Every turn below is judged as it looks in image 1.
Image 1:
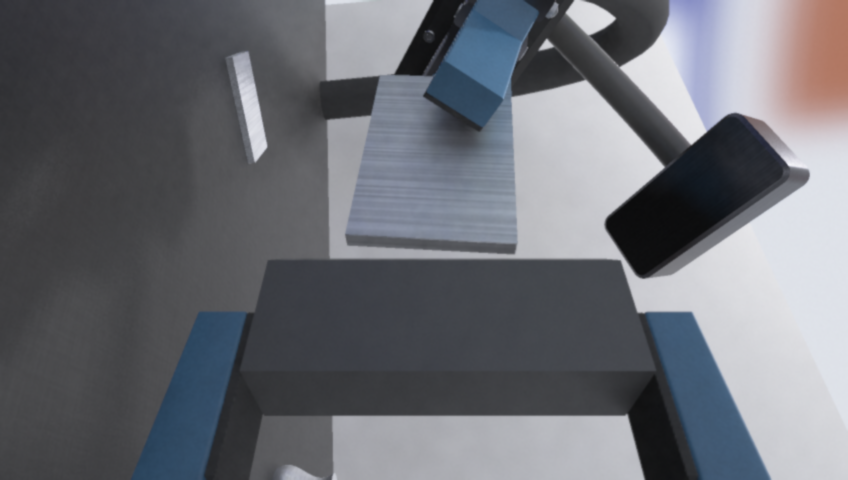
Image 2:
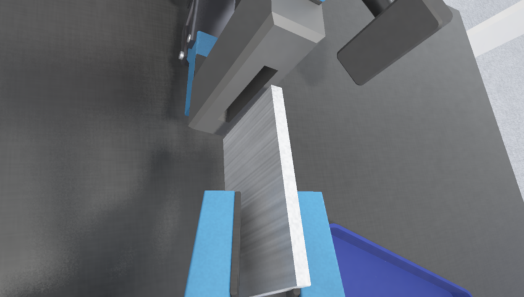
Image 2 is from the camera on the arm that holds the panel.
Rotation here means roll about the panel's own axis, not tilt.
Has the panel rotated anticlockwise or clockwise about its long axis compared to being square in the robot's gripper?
anticlockwise
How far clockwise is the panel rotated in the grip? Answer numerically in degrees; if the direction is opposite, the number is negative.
-28
